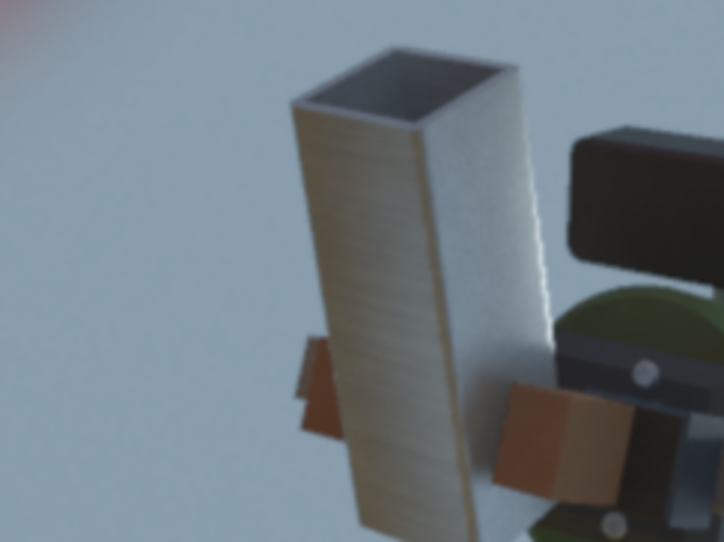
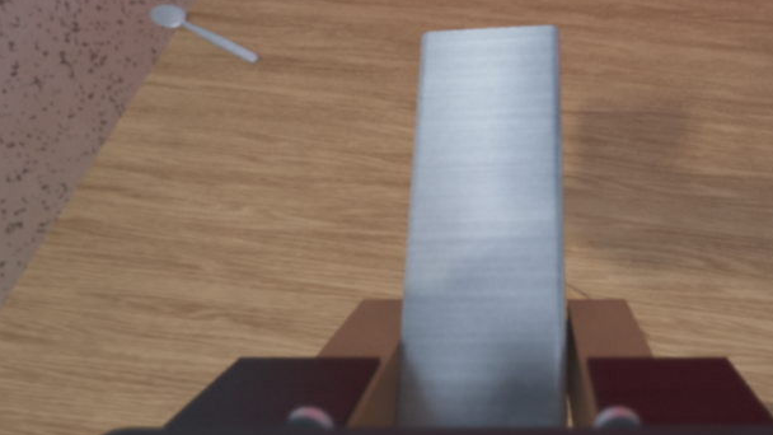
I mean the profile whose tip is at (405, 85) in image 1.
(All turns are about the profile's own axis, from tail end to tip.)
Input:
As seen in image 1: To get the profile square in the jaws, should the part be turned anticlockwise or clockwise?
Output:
anticlockwise
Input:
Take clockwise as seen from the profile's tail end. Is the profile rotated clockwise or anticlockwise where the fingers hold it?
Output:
anticlockwise
